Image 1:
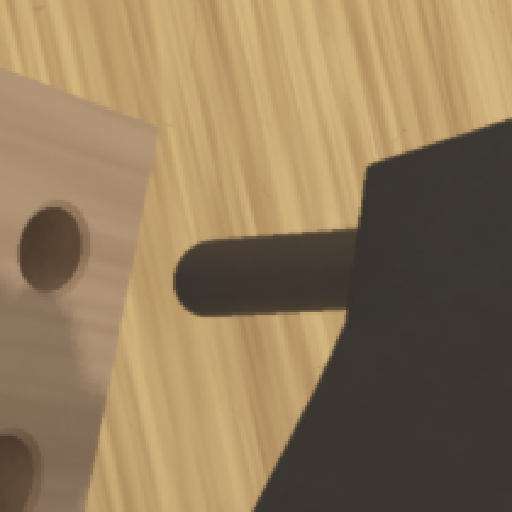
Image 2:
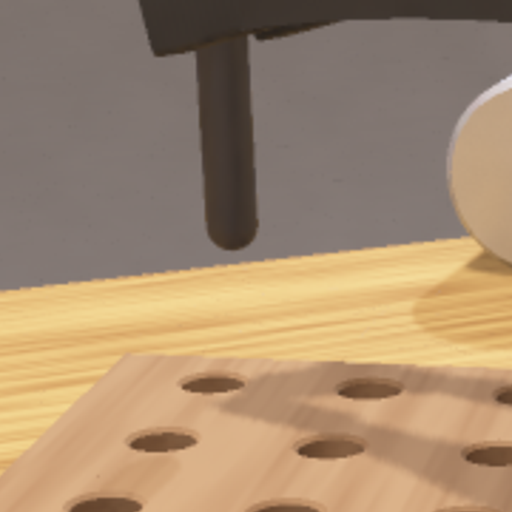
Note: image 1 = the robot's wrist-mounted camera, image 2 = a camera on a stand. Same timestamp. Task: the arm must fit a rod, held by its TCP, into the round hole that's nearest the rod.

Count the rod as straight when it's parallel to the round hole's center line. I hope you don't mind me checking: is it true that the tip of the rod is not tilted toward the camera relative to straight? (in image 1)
No
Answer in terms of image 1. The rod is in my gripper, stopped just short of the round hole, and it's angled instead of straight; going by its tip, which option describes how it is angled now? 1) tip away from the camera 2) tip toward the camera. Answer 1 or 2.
2
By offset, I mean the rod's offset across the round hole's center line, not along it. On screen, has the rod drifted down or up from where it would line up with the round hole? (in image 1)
Down
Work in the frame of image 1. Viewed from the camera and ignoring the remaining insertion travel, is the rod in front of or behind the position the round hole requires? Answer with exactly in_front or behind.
in_front
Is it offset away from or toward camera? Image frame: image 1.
Toward
